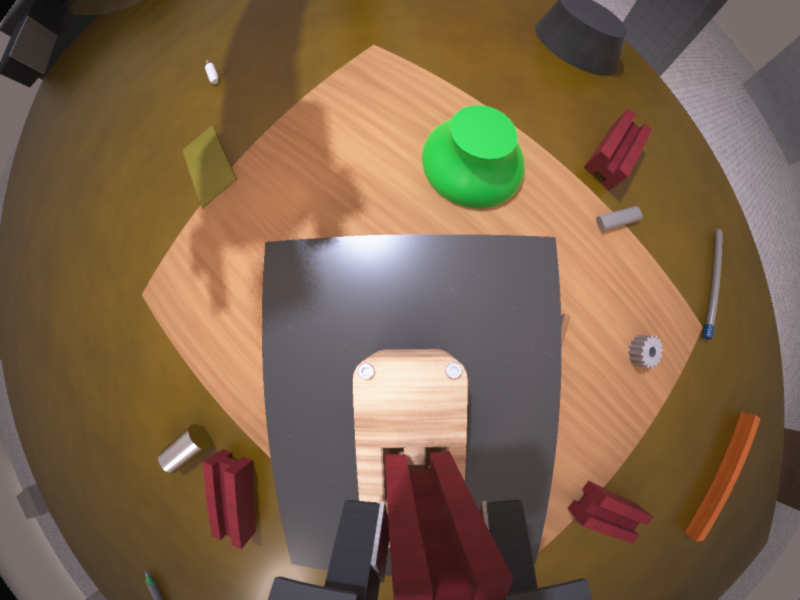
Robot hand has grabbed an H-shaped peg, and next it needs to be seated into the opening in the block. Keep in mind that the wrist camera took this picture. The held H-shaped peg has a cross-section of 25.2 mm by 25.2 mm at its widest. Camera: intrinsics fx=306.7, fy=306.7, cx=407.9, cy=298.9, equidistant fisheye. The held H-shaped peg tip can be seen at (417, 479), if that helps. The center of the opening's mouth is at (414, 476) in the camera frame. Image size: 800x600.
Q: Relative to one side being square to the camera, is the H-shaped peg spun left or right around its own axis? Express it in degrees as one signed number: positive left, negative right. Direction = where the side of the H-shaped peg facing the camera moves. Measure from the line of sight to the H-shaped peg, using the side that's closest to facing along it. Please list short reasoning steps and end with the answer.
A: Across its leading end, its midline runs from (386, 481) to (448, 477)
Square to the camera, that would run from (386, 485) to (448, 472)
So it's rolled about 10° right
Answer: -10
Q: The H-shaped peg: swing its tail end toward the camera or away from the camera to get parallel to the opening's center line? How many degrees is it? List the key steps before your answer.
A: If it were straight, the H-shaped peg would be seen about 29° from end-on
It's seen about 34° from end-on
Its tail end leans 34 - 29 = 5° away from the camera, so its leading end points toward the camera
Answer: 5° toward
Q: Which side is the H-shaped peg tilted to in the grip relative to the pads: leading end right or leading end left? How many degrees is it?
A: 10° left
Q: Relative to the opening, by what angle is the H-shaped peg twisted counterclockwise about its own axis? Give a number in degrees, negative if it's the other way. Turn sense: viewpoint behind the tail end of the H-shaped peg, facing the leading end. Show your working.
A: Across its leading end, its midline runs from (386, 481) to (448, 477)
Matched to the opening, that would run from (386, 481) to (448, 477)
So it's rolled about 0°
Answer: 0
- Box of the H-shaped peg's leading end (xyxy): [385, 451, 449, 504]
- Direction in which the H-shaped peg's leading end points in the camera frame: [-0.09, 0.01, 1.00]
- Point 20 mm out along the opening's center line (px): (414, 501)
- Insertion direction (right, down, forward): [0.02, 0.08, 1.00]
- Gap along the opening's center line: 3.5 mm
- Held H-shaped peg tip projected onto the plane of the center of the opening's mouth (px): (417, 475)
